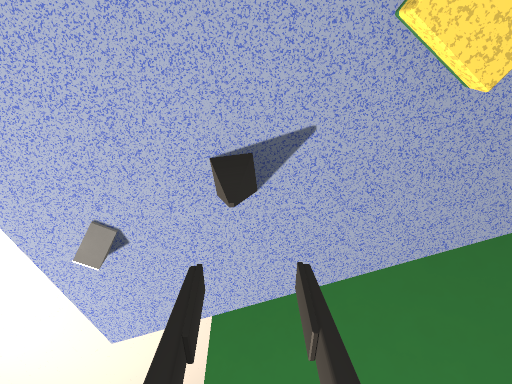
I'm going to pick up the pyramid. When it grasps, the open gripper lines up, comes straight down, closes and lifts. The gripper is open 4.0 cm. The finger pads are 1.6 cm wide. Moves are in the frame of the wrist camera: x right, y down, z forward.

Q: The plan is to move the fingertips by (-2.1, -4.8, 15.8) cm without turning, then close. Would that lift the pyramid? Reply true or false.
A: true

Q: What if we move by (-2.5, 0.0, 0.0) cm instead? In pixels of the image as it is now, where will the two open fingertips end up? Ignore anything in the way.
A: (147, 276) and (239, 275)
